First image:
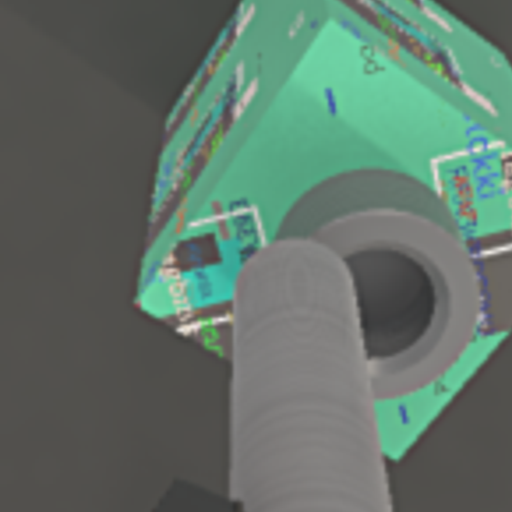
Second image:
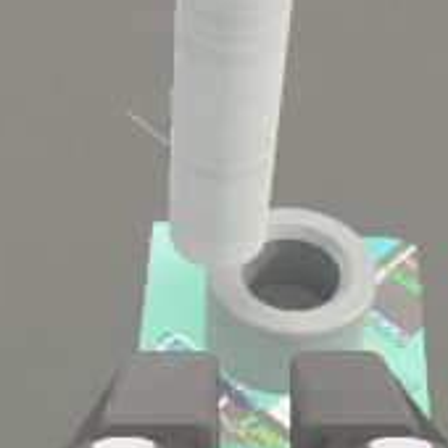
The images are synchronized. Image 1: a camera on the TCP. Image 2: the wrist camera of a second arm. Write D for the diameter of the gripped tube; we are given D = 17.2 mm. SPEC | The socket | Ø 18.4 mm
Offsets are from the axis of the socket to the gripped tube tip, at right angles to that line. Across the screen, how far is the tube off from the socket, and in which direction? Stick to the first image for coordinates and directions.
11.6 mm to the left
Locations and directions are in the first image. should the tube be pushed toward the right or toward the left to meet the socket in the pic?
toward the right
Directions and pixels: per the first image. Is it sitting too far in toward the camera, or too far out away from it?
Too far in toward the camera
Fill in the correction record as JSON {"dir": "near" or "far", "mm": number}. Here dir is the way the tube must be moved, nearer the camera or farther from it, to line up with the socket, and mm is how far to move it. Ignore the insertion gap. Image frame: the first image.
{"dir": "far", "mm": 8.6}
